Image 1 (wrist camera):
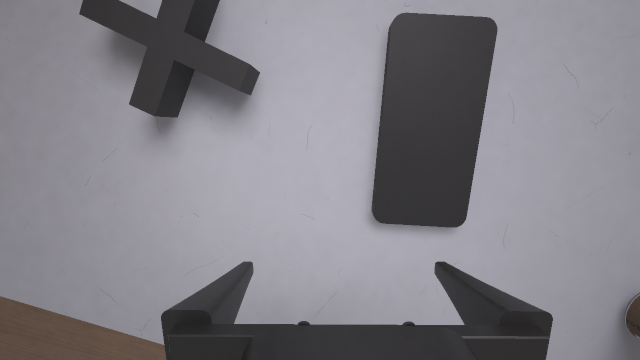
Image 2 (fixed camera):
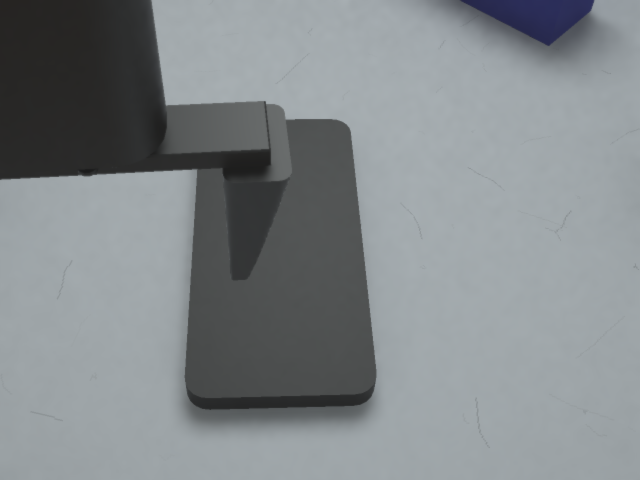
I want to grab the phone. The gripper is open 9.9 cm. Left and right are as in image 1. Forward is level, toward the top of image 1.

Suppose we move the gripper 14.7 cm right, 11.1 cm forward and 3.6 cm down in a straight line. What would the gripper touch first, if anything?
Nothing
